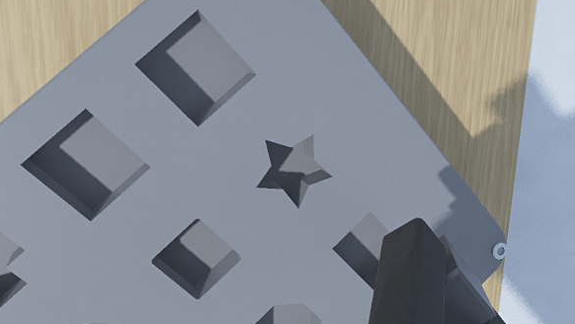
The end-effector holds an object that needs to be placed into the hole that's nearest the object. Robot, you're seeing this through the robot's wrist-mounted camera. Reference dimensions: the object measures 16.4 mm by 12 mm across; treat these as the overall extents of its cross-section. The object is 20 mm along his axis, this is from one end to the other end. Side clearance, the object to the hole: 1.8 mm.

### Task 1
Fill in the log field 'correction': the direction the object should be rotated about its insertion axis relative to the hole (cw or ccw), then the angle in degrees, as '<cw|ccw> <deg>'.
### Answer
ccw 2.3

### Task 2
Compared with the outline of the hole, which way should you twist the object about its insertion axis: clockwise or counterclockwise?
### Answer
Twist it counterclockwise.

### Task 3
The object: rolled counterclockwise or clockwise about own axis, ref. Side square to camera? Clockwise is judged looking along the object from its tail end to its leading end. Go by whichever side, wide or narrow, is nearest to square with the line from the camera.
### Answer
Counterclockwise

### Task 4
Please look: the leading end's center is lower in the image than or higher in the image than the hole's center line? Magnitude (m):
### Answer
Higher, 0.004 m

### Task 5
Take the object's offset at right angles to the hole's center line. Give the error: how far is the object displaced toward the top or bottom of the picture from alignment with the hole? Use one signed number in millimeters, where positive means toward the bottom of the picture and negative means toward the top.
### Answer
-4 mm

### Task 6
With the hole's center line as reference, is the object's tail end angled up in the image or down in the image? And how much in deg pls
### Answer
Down, 7.3 deg

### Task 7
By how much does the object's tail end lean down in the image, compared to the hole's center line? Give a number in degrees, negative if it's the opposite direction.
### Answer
7.3

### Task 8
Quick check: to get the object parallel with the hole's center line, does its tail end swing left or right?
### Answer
Right

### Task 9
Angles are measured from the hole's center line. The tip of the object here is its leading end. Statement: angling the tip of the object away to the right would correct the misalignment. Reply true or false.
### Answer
false

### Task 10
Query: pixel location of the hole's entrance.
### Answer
(372, 252)

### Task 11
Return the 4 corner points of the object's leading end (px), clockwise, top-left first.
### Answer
(409, 260), (442, 237), (473, 277), (441, 299)

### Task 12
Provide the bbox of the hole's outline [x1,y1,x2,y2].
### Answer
[332, 211, 411, 291]

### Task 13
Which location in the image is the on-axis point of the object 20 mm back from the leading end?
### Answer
(457, 308)

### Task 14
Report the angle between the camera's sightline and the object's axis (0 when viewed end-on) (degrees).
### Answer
28.8 deg

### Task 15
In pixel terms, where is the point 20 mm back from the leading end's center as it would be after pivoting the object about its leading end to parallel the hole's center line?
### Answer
(479, 295)

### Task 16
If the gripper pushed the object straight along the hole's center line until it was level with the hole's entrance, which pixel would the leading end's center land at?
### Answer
(393, 235)
